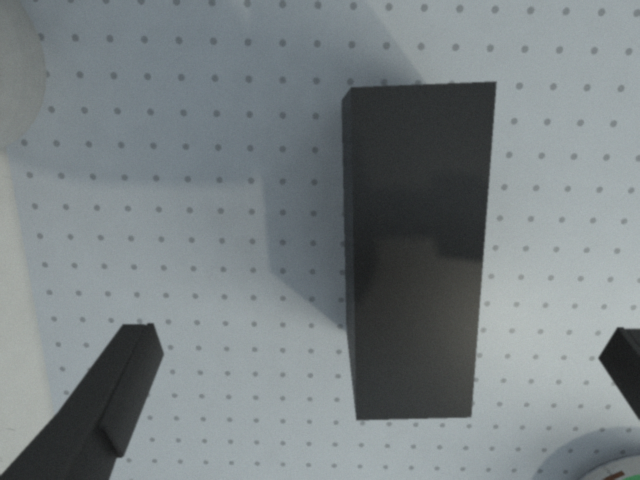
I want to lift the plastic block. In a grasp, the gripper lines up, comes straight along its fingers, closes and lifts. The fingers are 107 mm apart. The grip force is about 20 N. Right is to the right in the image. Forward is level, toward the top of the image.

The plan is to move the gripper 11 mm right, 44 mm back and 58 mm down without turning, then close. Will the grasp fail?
No
